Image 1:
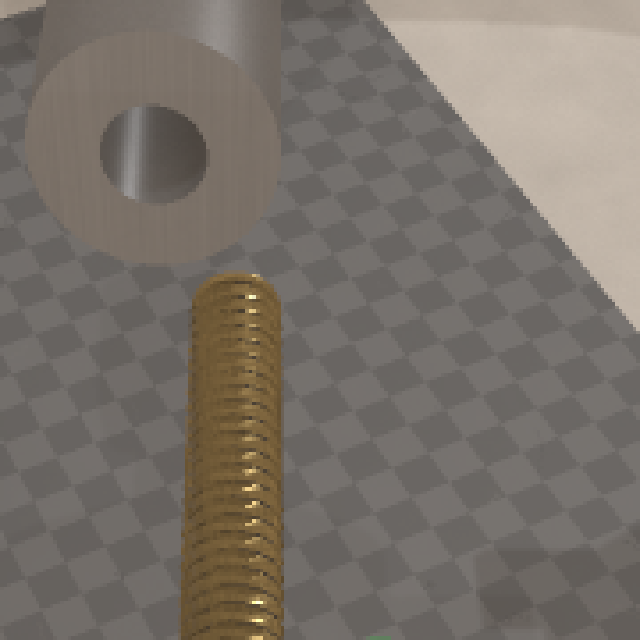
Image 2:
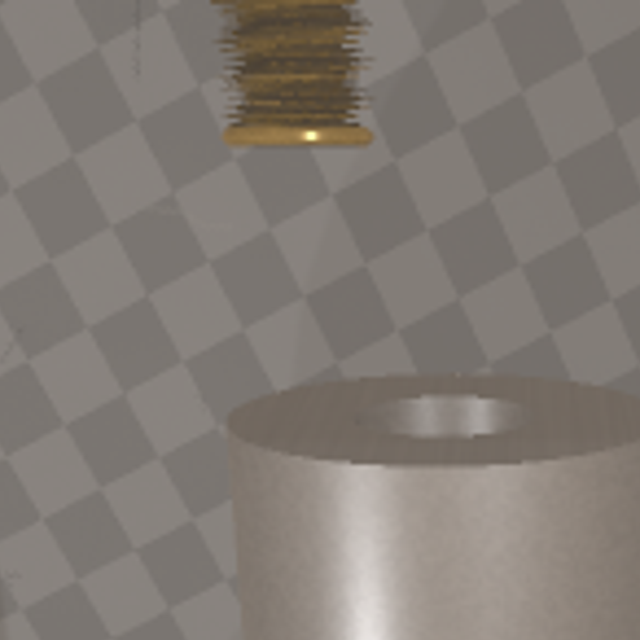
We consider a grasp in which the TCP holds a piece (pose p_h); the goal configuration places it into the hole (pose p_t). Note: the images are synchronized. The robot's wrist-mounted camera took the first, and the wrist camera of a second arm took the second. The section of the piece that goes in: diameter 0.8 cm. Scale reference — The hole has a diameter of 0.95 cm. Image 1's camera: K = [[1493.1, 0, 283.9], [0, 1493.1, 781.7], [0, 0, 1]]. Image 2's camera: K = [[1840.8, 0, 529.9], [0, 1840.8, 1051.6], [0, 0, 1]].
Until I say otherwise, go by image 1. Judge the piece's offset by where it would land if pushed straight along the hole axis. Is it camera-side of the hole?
No.
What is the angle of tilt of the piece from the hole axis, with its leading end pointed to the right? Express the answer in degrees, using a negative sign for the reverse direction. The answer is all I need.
0
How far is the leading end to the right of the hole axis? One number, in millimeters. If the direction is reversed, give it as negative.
+7.7
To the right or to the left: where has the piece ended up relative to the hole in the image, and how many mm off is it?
To the right, 7.7 mm
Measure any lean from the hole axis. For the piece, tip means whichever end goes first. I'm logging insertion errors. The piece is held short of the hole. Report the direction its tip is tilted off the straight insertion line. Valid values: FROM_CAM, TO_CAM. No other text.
TO_CAM
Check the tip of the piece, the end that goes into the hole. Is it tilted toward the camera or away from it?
Toward the camera
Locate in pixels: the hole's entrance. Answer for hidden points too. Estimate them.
[153, 156]
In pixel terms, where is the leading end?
[236, 304]
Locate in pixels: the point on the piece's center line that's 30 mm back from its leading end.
[232, 583]
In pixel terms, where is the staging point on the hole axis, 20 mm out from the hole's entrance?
[142, 302]
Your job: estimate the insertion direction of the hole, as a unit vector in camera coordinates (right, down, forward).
[-0.01, -0.82, 0.57]
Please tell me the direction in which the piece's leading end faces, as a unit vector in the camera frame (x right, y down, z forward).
[-0.01, -0.87, 0.50]
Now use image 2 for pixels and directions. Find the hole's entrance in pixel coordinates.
[445, 415]
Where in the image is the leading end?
[298, 146]
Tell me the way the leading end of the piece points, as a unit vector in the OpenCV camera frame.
[0.00, 0.90, 0.43]
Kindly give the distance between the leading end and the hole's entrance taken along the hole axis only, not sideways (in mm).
11.9 mm
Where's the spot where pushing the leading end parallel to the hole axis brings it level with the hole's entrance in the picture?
[312, 391]
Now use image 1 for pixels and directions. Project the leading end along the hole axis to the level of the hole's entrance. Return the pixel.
[238, 220]
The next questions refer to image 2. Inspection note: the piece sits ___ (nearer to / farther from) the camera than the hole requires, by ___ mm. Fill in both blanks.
Farther from, 6.8 mm
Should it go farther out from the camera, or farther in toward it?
Farther in toward the camera, 6.8 mm.
